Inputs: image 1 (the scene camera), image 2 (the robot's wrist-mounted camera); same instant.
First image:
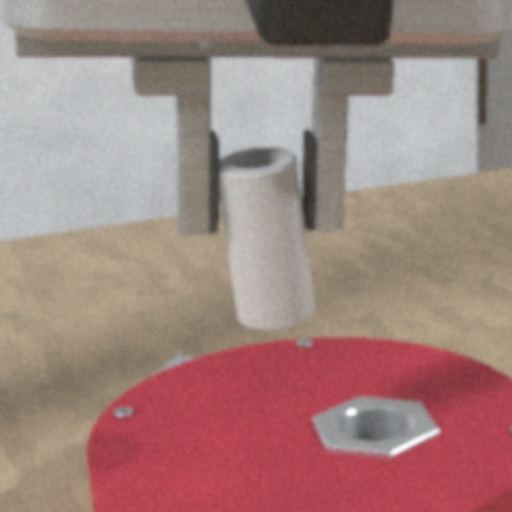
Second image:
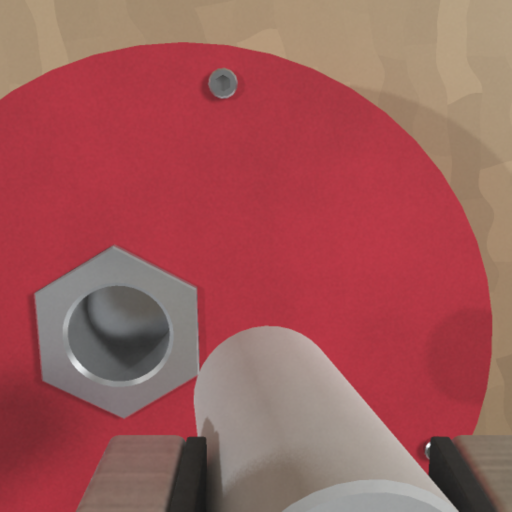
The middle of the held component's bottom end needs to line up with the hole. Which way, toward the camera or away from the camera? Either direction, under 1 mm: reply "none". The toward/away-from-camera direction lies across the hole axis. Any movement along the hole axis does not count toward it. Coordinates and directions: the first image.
away
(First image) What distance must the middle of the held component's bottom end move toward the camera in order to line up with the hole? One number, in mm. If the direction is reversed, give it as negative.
-10
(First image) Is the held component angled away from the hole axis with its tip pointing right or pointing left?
right
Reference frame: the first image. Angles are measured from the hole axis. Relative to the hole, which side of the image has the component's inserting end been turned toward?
Right
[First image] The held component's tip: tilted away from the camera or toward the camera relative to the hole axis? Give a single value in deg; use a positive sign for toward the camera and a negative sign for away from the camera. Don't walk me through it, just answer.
-5
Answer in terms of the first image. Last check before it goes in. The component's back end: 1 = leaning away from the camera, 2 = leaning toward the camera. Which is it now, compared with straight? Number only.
2
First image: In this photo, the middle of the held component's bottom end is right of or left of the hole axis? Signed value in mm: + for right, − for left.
-28
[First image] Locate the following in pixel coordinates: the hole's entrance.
(375,422)
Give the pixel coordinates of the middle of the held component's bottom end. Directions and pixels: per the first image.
(276,311)
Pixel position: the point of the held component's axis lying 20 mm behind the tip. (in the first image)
(267,247)
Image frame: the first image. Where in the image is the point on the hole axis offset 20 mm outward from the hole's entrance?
(373,362)
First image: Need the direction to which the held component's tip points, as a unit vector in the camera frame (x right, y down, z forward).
[0.08, 0.90, 0.43]
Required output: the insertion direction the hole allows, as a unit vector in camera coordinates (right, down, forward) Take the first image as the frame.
[0.02, 0.94, 0.34]
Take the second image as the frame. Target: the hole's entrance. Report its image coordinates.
(118,335)
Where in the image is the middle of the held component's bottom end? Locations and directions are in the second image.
(265,396)
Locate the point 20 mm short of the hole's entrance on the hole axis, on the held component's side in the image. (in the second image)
(101,373)
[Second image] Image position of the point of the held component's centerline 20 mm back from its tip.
(293,458)
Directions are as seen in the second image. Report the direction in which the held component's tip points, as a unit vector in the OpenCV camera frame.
[-0.15, -0.13, 0.98]
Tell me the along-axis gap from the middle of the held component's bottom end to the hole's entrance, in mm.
42
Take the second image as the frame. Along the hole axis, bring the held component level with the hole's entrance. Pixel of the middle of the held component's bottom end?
(250,311)
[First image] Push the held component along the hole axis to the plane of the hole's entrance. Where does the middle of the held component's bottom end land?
(283,442)
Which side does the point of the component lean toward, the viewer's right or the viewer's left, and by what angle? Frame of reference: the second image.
The viewer's left, 4°
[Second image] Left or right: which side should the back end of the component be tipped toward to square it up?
Left
